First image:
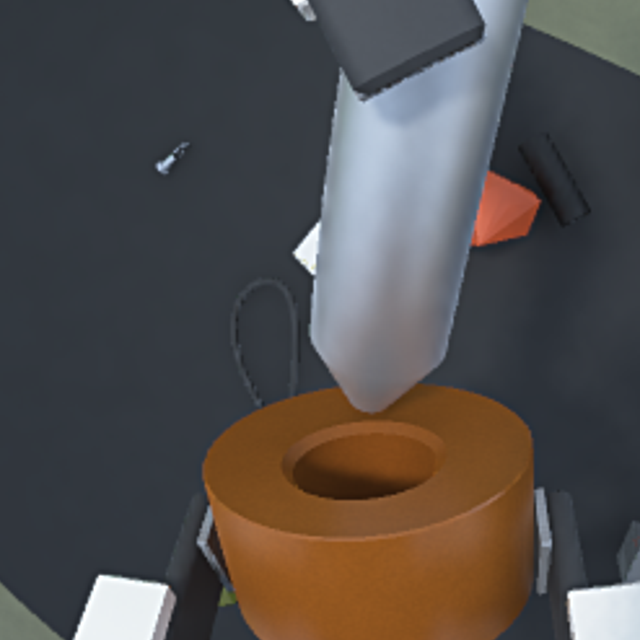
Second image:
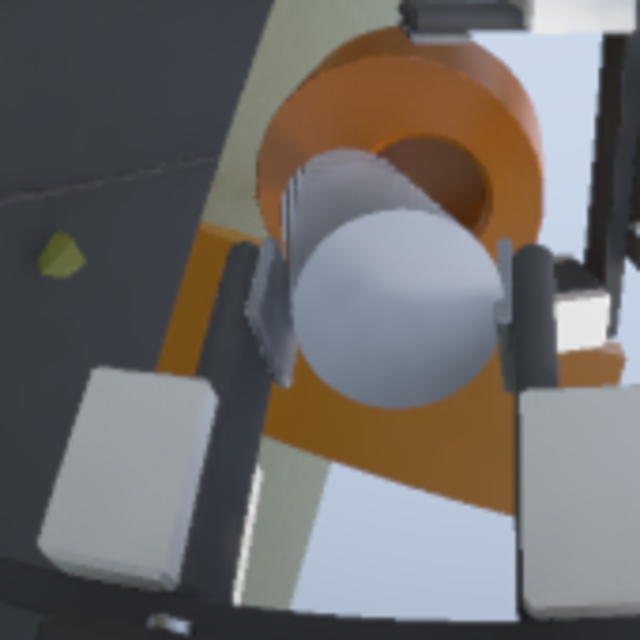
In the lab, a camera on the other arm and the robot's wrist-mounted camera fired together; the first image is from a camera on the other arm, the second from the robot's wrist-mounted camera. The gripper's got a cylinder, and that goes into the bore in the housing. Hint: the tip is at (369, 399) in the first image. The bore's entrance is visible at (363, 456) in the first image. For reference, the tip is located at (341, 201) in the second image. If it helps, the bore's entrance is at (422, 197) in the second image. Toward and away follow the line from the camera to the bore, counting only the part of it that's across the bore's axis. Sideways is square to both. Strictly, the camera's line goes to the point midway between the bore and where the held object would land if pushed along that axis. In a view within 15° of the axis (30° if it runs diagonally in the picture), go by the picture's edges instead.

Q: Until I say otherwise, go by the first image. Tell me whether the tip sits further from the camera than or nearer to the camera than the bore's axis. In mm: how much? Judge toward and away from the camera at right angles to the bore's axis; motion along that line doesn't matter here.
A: 16.9 mm further

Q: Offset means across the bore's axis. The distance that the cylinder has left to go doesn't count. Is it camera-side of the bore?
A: No.

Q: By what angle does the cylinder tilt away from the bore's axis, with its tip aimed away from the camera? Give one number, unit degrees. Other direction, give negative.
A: 19

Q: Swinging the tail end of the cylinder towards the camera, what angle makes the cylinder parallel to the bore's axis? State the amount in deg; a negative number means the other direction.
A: -19

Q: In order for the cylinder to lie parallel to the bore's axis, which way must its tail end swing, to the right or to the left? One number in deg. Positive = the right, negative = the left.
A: -11

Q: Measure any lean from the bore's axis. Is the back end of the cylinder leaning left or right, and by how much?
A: Right, 11°
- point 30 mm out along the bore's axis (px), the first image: (346, 300)
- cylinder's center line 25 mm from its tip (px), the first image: (384, 298)
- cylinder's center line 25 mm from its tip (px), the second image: (352, 223)
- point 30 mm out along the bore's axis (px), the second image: (404, 258)
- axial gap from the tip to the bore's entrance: 4.4 mm
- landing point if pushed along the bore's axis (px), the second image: (345, 194)
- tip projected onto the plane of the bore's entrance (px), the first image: (371, 418)

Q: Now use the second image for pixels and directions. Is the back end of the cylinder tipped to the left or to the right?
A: right

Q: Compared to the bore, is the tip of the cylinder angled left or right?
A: Left.
